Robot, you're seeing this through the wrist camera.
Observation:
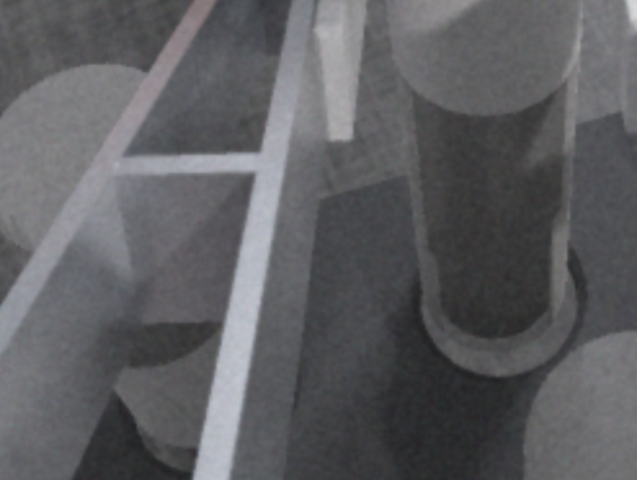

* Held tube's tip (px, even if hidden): (493, 284)
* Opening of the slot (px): (499, 292)
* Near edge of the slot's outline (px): (501, 373)
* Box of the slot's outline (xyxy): [420, 217, 578, 372]
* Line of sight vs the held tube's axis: 24°
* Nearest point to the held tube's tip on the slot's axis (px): (499, 290)
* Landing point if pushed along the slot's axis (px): (493, 286)
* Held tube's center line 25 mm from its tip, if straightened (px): (491, 207)

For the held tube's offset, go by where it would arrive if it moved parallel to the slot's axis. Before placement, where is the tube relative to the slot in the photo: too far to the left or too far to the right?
It's too far to the left.

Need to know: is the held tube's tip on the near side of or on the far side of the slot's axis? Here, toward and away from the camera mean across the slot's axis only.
Far side

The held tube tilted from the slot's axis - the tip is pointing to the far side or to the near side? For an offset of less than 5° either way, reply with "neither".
neither

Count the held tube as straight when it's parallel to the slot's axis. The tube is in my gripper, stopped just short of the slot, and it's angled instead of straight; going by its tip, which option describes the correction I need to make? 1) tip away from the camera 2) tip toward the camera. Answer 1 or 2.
1
